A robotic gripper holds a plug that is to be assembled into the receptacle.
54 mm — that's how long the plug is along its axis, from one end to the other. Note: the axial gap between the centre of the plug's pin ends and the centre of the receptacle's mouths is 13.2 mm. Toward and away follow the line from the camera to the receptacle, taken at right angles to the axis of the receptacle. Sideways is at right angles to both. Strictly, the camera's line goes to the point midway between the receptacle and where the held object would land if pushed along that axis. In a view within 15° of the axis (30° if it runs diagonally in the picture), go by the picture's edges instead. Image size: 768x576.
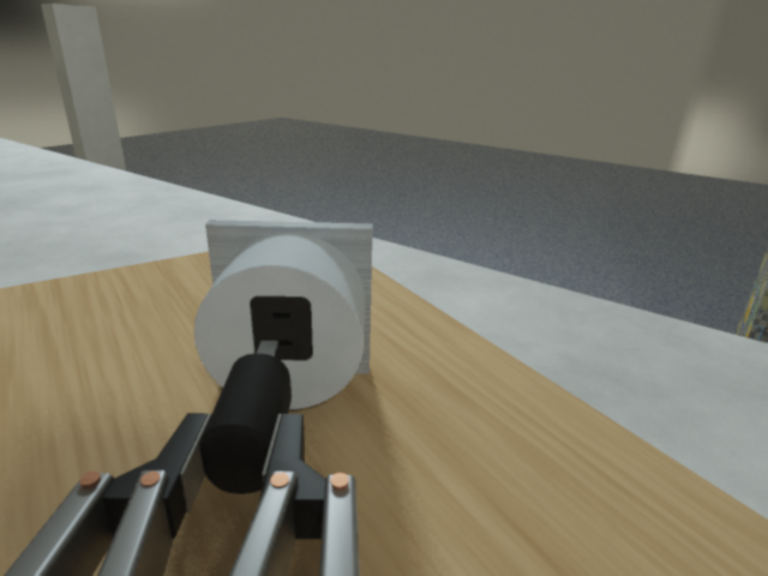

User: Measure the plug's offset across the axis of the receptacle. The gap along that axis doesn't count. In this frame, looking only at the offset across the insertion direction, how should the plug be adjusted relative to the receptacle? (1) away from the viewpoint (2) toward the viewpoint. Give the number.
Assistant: 2
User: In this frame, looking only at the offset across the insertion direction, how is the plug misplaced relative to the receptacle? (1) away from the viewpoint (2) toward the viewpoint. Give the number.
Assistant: 1
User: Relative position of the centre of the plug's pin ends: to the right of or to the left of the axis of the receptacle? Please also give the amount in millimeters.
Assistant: 0.7 mm left
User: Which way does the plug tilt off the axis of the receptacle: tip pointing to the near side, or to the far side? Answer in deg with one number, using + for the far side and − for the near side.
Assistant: -2
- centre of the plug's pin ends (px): (271, 355)
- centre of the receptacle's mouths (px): (282, 329)
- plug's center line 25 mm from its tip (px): (257, 398)
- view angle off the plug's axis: 37°
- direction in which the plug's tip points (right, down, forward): [-0.01, -0.46, 0.89]
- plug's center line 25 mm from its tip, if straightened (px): (257, 396)
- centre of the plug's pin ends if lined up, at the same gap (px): (276, 347)
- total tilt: 2°
